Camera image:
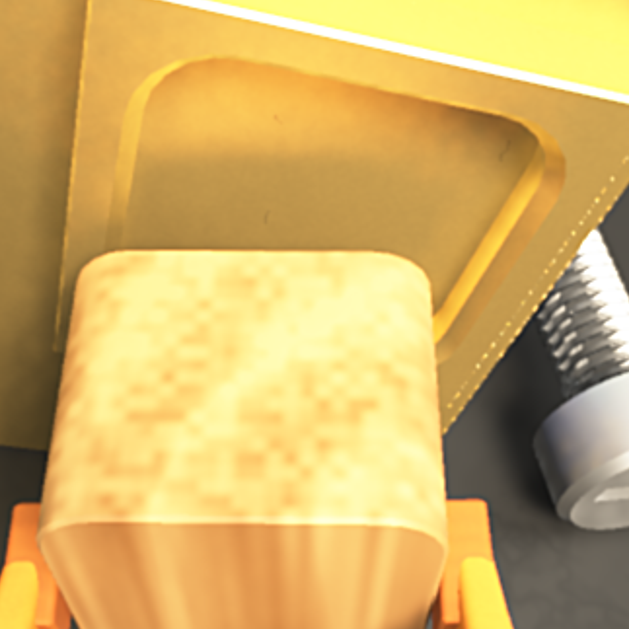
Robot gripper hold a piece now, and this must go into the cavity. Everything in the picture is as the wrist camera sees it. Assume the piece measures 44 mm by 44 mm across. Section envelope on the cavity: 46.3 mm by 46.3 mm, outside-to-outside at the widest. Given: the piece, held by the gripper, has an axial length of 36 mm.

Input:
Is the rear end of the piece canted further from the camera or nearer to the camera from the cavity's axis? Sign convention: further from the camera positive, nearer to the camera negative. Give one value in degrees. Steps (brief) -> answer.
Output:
If it were straight, the piece would be seen about 54° from end-on
It's seen about 54° from end-on
Its rear end leans 54 - 54 = 0°
So: 0
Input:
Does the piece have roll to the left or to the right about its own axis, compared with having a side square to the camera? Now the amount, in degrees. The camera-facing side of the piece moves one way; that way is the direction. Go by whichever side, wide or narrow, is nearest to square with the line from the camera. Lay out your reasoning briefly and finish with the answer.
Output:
Across its leading end, its midline runs from (101, 357) to (414, 359)
Square to the camera, that would run from (100, 351) to (413, 365)
So it's rolled about 3° to the left
So: left, 3 degrees
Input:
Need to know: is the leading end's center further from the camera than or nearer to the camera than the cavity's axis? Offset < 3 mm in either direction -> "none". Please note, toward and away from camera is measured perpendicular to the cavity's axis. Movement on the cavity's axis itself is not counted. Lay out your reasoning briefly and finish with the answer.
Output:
Leading end at (257, 358), cavity at (315, 248)
Gap along the axis ≈ 3.3 mm
Pushed straight in, it lands at (258, 339)
Its miss has a component of 91.0 px further from the camera
Scale that way ≈ 4.89 px/mm
Offset = 91.0 / 4.89 = 18.6 mm
So: further
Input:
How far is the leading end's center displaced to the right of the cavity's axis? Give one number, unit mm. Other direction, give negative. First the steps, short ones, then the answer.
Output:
Leading end at (257, 358), cavity at (315, 248)
Gap along the axis ≈ 3.3 mm
Pushed straight in, it lands at (258, 339)
Its miss has a component of 57.1 px to the left
Scale that way ≈ 7.63 px/mm
Offset = 57.1 / 7.63 = 7.5 mm
So: -7.5
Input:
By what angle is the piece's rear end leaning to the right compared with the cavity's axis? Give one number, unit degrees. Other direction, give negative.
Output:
-1
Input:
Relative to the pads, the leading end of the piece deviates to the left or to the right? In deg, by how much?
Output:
right, 1 degree
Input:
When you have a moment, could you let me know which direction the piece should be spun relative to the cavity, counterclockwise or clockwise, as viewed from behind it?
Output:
Clockwise
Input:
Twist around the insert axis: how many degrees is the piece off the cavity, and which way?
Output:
15°, counterclockwise
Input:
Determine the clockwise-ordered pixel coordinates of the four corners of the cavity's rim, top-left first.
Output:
(153, 54), (576, 143), (423, 378), (106, 331)
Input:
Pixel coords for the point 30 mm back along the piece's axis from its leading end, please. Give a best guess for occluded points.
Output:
(250, 557)
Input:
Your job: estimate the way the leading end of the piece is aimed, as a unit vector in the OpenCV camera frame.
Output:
[0.01, -0.85, 0.52]
